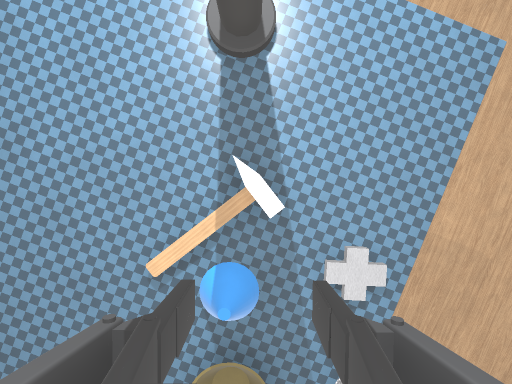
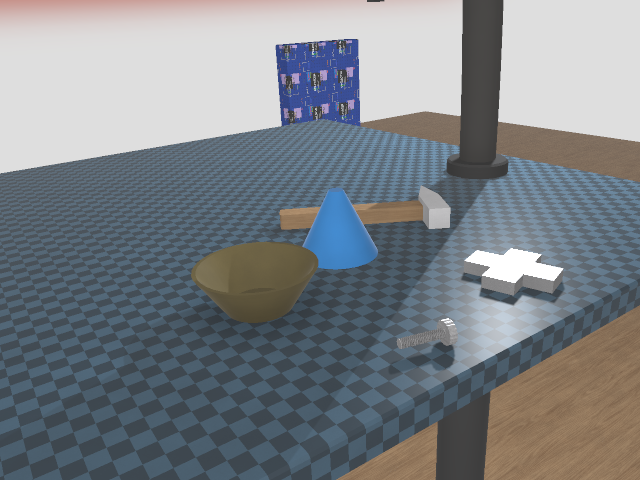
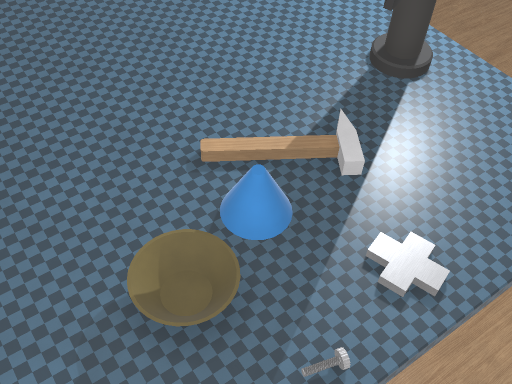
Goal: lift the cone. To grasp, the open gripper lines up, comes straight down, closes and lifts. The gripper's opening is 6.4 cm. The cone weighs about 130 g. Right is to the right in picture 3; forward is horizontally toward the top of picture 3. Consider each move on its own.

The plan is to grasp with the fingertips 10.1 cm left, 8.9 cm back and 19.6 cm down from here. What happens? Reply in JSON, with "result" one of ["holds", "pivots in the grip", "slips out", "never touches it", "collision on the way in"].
{"result": "never touches it"}

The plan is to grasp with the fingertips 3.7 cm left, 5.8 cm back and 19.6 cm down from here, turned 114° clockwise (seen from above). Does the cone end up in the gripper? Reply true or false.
false

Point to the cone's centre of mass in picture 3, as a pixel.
(256, 198)

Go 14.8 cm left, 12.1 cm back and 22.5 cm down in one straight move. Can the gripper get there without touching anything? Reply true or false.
false

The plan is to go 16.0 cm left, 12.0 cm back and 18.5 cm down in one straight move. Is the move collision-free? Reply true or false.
true
